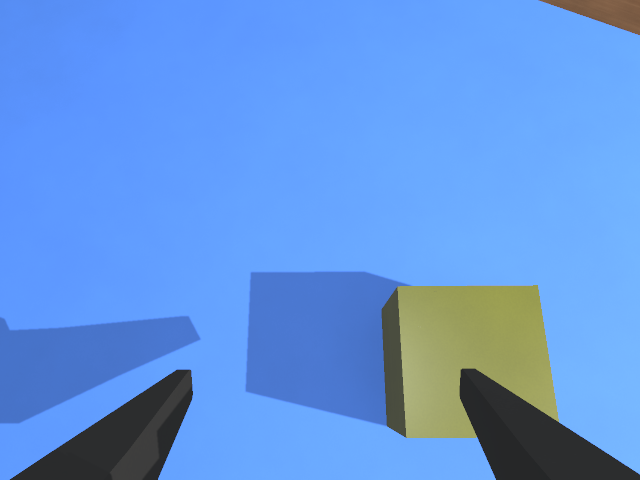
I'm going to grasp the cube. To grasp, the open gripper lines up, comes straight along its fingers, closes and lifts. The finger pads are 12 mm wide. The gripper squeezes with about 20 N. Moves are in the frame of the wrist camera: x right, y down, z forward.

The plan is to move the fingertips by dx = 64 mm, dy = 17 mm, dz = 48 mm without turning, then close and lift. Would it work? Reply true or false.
true

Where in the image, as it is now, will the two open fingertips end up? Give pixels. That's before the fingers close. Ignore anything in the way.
[362, 387] and [569, 387]
